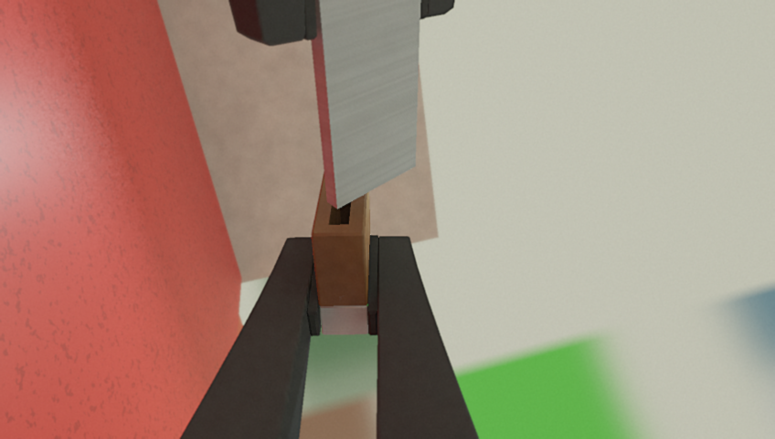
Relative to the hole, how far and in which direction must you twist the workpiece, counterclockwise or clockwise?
Twist it 47° counterclockwise.

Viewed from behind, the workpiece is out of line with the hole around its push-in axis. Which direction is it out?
Clockwise

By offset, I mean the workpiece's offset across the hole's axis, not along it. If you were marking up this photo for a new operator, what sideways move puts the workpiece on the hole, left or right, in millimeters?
Left, 5.8 mm

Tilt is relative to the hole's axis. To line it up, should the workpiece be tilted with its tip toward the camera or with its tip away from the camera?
Tilt it 5° with its tip toward the camera.
